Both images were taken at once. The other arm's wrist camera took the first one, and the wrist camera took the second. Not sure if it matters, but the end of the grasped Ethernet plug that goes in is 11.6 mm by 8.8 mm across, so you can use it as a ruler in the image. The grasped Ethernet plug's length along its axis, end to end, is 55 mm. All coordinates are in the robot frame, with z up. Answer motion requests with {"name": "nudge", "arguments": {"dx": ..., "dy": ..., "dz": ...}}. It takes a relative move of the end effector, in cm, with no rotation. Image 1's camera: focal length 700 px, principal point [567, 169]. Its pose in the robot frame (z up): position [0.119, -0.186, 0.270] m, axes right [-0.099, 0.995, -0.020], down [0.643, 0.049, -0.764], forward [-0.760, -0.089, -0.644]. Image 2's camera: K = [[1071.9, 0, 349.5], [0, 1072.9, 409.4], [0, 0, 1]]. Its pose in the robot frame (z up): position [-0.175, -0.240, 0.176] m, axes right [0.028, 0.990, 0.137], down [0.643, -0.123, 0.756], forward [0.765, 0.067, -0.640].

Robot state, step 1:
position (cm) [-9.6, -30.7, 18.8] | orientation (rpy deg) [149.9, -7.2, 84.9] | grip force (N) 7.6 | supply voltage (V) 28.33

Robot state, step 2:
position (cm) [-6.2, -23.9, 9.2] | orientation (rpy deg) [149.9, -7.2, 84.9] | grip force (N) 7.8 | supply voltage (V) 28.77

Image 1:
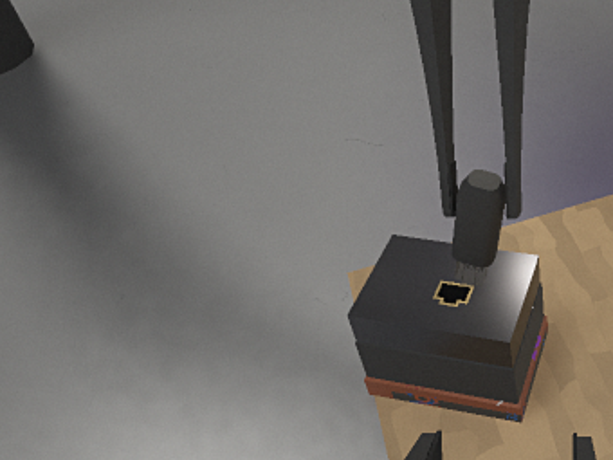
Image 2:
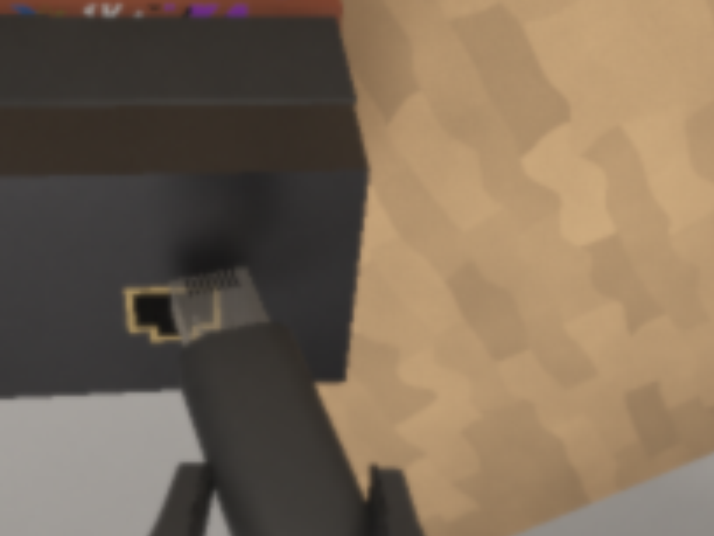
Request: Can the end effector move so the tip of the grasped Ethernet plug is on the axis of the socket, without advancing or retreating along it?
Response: {"name": "nudge", "arguments": {"dx": 0.6, "dy": -0.6, "dz": 0.0}}
